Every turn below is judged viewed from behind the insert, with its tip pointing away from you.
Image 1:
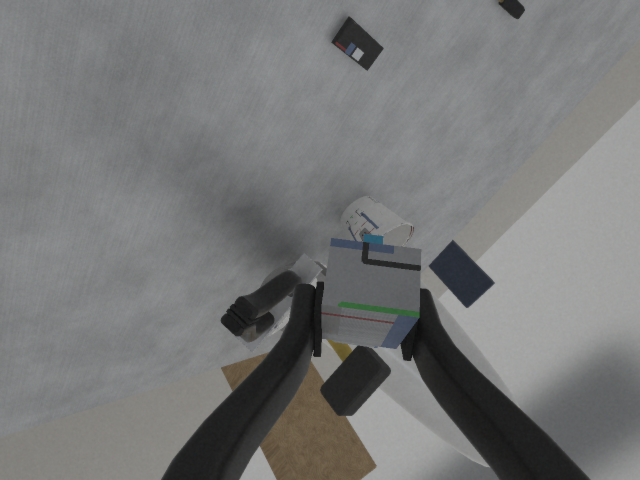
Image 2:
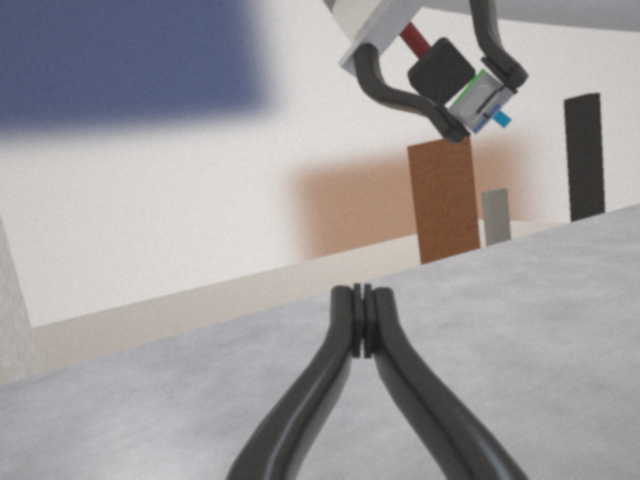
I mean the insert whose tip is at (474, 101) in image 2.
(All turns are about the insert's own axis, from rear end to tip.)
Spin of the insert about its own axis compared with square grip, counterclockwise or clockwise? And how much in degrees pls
6 deg clockwise
